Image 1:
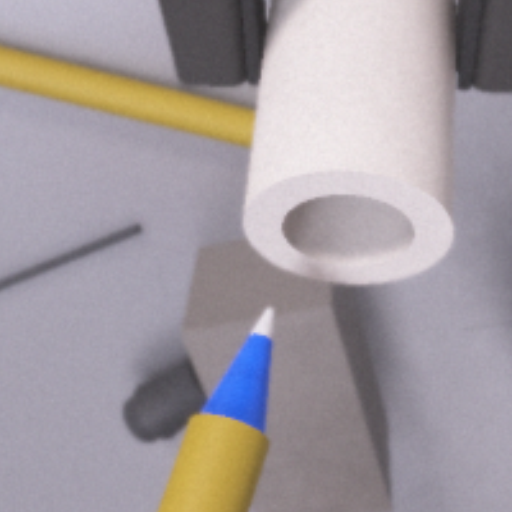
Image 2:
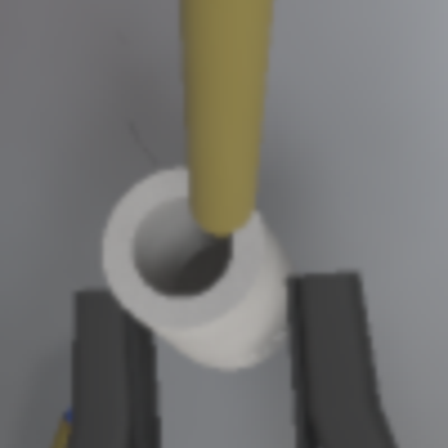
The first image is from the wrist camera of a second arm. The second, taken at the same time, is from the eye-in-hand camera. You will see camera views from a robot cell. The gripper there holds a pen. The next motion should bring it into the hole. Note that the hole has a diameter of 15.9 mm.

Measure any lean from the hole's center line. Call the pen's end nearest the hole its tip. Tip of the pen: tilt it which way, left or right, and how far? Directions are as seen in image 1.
11° to the left

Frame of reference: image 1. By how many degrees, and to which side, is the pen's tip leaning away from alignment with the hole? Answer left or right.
11 degrees, right

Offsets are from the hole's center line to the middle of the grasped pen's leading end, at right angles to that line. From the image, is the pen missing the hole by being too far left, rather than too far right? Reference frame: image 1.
Yes
